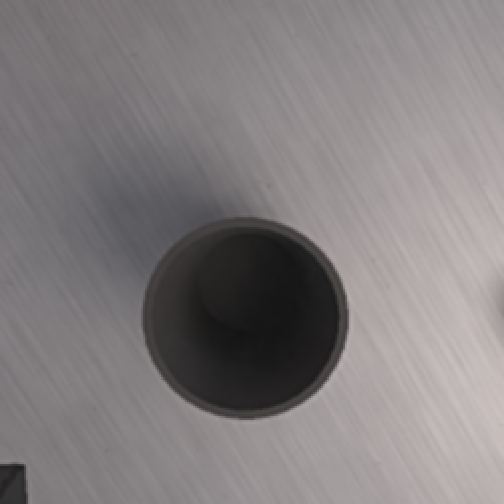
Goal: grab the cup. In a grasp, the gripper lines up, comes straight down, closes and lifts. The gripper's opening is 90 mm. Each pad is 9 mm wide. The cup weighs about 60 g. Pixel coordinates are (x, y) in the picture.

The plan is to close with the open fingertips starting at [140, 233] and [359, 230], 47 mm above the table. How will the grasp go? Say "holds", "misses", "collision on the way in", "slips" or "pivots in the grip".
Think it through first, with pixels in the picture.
Way in: clear.
The fingers overlap it by 35 mm from their tips.
They meet a corner or a slope.
That's too steep for friction to hold.
Answer: slips
